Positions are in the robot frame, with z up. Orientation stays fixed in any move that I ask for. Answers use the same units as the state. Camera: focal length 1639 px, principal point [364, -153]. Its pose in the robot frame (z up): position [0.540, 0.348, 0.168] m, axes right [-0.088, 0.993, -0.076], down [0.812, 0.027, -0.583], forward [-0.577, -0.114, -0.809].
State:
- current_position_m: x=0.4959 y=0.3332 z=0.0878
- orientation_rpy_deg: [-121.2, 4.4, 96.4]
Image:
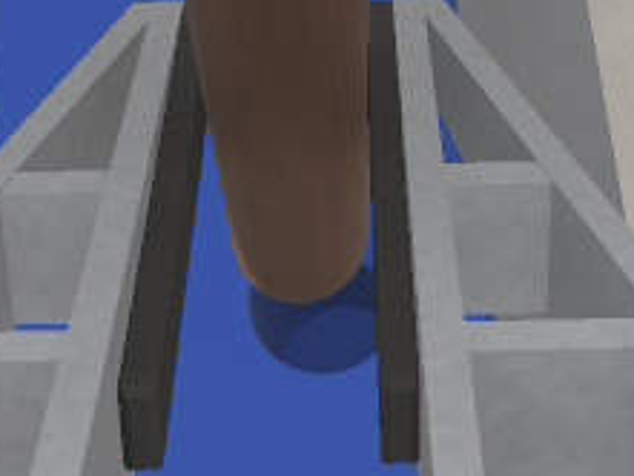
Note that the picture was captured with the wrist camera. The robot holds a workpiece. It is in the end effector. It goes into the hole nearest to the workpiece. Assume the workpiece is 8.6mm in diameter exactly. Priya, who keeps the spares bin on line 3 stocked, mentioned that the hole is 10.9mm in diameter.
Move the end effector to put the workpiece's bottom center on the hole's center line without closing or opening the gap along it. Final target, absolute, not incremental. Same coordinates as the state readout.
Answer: x=0.4953 y=0.3337 z=0.0878
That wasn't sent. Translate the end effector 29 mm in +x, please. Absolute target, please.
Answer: x=0.5249 y=0.3332 z=0.0878
